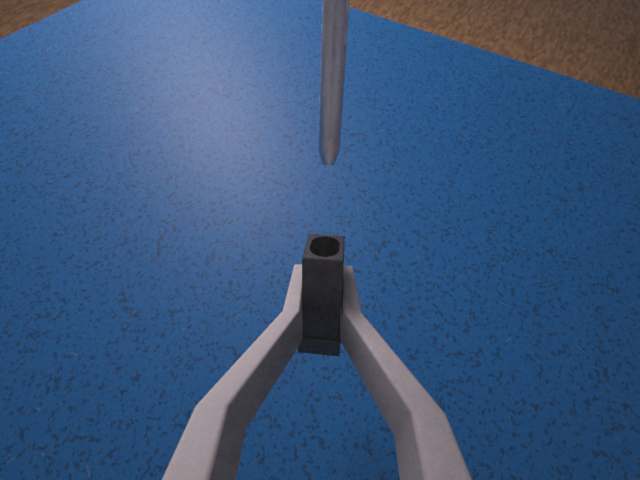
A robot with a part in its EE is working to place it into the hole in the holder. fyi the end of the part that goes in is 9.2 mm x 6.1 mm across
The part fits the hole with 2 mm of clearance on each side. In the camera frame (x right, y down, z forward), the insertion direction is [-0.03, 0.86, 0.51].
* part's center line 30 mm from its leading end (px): [334, 40]
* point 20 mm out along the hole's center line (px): [327, 190]
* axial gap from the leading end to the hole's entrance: 28.0 mm
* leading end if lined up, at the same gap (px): [328, 164]
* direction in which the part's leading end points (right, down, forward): [-0.03, 0.86, 0.51]

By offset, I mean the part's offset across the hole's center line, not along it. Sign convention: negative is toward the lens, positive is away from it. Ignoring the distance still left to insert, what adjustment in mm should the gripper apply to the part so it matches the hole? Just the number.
-1.9

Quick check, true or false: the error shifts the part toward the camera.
False
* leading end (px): [328, 163]

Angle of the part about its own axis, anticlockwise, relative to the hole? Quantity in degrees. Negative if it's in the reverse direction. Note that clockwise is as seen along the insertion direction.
0
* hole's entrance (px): [324, 246]
